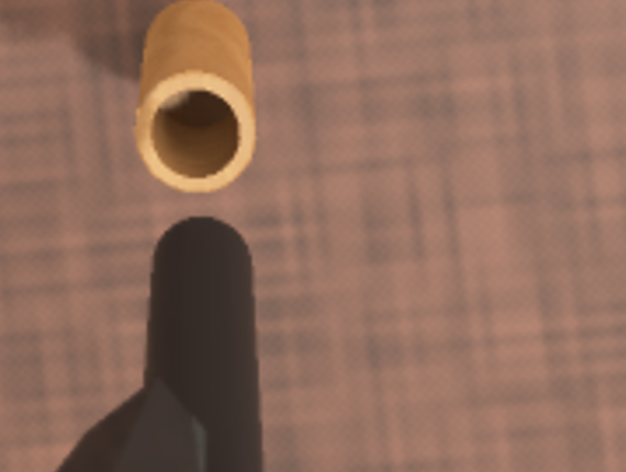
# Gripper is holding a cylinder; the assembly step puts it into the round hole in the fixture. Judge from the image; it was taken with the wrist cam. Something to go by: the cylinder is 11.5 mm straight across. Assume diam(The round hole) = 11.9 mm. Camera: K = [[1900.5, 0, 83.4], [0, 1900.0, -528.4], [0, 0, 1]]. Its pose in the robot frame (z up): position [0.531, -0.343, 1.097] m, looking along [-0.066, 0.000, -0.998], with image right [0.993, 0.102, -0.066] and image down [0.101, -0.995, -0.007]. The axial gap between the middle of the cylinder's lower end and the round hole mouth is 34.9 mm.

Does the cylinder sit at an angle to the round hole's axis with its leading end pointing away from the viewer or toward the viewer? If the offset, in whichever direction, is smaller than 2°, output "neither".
neither
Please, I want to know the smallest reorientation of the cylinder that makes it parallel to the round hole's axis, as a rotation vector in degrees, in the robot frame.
[0, 0, 0]
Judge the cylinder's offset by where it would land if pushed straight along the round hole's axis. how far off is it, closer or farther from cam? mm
farther, 2.7 mm
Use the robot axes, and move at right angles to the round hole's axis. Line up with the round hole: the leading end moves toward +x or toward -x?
-x
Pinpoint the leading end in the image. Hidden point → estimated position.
(202, 260)
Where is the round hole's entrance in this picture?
(195, 133)
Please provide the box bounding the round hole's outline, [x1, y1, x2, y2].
[150, 88, 240, 178]
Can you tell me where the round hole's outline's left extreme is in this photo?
(150, 131)
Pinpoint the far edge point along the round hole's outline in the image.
(194, 178)
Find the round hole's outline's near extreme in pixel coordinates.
(196, 88)
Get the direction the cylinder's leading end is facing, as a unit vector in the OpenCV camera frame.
[0.07, 0.01, 1.00]
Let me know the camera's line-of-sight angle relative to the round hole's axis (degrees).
19
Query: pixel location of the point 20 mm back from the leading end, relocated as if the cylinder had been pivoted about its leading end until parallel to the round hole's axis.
(201, 338)
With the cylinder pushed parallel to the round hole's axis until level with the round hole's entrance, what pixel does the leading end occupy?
(203, 153)
